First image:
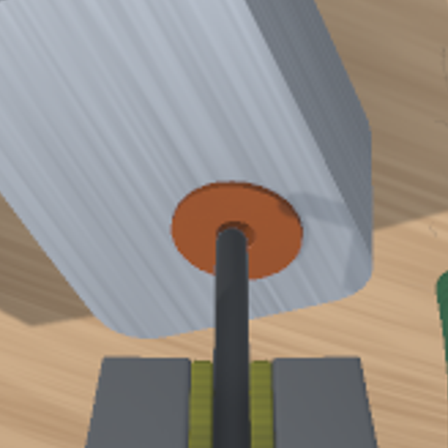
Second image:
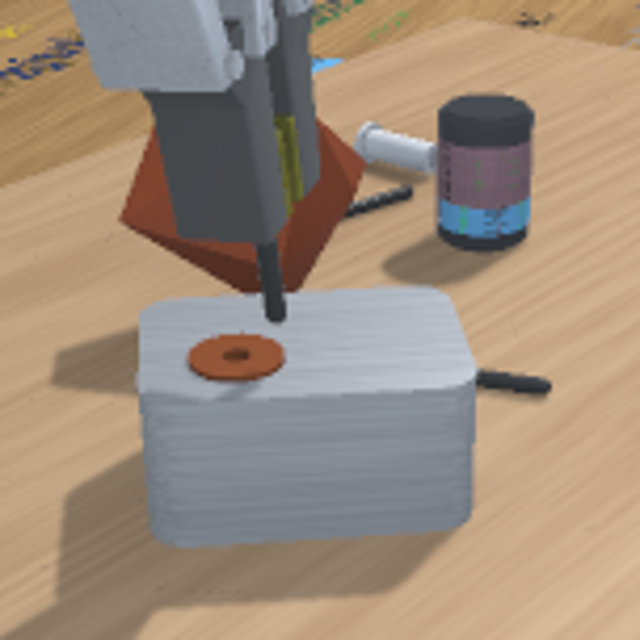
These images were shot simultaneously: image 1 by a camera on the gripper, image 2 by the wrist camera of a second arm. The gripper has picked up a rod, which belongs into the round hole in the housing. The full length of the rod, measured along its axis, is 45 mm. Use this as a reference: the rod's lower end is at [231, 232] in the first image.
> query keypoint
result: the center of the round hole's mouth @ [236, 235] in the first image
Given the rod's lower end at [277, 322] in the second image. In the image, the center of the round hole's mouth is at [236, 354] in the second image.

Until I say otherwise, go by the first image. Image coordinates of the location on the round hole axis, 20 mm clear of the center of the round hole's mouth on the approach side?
[221, 343]

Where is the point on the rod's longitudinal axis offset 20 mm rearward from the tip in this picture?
[231, 357]

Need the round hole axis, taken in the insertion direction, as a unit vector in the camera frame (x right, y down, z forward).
[0.10, -0.56, 0.82]

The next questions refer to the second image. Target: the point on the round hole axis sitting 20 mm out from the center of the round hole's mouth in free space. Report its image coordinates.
[231, 261]

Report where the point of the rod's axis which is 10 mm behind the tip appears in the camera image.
[270, 277]

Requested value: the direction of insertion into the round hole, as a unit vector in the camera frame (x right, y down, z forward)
[0.02, 0.87, 0.49]

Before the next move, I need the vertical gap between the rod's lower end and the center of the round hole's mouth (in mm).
8.3

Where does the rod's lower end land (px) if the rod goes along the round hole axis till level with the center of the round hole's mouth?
[278, 361]

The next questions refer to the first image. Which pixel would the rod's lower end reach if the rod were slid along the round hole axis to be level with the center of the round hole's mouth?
[237, 190]

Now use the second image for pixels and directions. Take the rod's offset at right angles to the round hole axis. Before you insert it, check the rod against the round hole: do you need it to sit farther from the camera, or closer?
Farther

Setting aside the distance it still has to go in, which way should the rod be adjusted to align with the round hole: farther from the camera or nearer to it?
Farther

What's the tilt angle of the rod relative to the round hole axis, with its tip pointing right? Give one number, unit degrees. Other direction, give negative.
5

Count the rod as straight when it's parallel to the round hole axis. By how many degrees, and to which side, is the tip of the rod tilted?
5° to the right

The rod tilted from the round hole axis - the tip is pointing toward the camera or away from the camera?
Away

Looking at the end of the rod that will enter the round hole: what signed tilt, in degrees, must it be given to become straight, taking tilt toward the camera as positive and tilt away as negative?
4°
